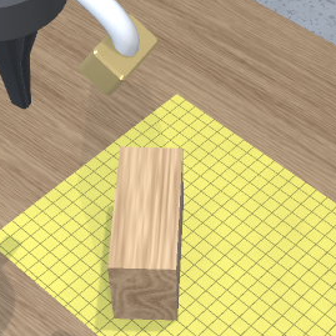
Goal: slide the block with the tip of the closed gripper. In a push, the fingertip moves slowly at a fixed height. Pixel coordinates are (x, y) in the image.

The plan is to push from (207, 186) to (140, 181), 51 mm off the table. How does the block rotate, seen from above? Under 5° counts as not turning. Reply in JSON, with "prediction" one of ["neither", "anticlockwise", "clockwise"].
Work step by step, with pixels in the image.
In the image, it goes mostly left.
The center of mass is at (148, 232). Projected to the push's height, it's at (147, 218).
The push's line passes above the center of mass.
Pushing left, above the center of mass, turns it counterclockwise.
Answer: {"prediction": "anticlockwise"}
